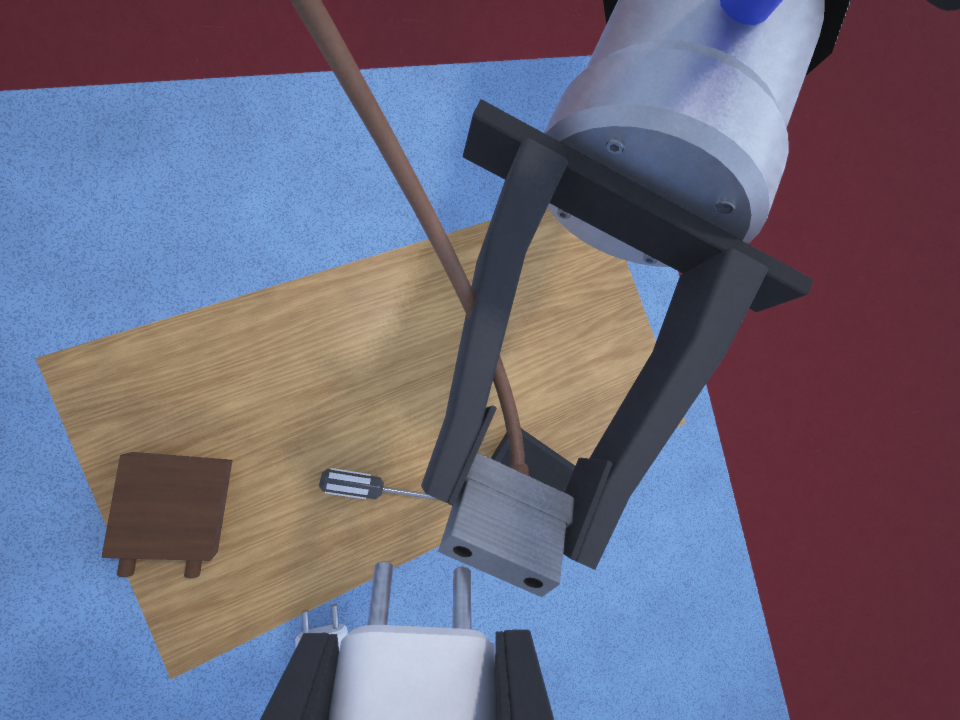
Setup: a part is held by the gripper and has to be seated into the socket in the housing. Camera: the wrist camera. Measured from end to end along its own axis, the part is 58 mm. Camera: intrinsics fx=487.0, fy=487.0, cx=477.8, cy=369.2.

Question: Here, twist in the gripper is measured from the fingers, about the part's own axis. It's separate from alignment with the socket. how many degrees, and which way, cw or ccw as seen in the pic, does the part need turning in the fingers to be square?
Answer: 12° ccw

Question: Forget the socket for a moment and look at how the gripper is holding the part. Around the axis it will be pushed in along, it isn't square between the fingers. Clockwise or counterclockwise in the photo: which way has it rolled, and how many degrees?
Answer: clockwise, 12 degrees

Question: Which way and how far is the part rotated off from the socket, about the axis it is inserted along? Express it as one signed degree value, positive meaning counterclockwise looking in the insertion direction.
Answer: +10°

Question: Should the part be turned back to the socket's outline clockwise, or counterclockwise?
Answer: clockwise

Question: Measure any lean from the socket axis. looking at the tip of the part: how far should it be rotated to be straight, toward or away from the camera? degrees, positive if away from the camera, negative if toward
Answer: +4°

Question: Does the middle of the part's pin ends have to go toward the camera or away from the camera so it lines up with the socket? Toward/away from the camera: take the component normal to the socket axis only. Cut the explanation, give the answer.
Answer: Toward

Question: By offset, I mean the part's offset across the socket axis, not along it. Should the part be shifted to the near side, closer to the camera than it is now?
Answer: Yes

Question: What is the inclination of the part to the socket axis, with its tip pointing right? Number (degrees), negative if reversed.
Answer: -15

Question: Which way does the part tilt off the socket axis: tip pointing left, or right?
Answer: Left

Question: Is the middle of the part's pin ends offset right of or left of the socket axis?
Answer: Left

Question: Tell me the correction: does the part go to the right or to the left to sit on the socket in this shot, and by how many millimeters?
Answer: To the right, 17.4 millimeters
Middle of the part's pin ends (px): [423, 566]
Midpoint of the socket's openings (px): [498, 567]
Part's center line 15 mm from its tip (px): [419, 634]
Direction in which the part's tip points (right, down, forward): [-0.02, -0.72, 0.69]
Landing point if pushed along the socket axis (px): [427, 555]
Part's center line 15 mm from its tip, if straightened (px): [402, 629]
